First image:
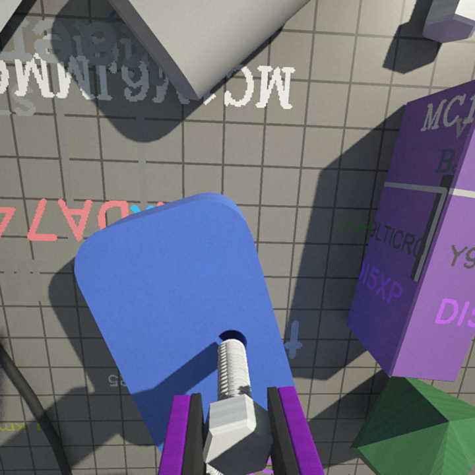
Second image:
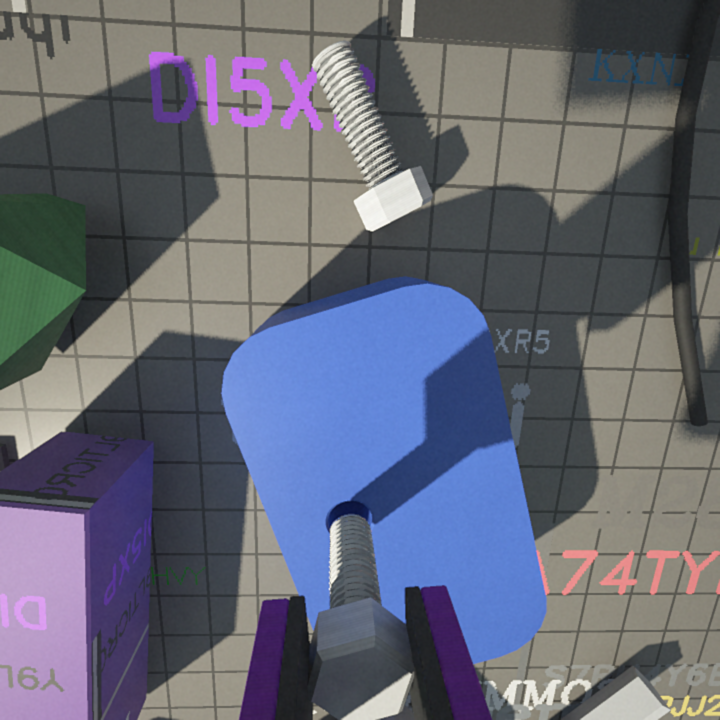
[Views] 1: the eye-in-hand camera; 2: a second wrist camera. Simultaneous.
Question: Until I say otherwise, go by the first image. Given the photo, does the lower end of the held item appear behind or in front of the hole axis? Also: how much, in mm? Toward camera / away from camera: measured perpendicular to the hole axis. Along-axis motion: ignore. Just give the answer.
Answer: 0 mm
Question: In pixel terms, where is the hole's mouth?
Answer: [230, 343]
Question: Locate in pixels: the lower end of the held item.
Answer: [231, 350]
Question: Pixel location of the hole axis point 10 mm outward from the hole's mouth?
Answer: [232, 366]
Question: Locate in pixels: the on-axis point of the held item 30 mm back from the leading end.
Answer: [238, 450]
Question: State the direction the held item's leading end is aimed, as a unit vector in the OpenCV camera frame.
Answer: [-0.05, -0.27, 0.96]
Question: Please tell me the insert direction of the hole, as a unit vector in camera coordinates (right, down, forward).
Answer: [-0.05, -0.27, 0.96]
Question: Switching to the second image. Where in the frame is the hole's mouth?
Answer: [350, 521]
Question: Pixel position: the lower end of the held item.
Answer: [350, 531]
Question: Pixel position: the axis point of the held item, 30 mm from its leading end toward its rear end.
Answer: [360, 683]
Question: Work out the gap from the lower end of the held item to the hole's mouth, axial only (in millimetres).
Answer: 3 mm
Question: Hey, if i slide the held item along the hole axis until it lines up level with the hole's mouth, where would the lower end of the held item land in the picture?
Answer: [349, 521]
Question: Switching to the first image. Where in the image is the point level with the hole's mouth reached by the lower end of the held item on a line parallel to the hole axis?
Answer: [230, 343]
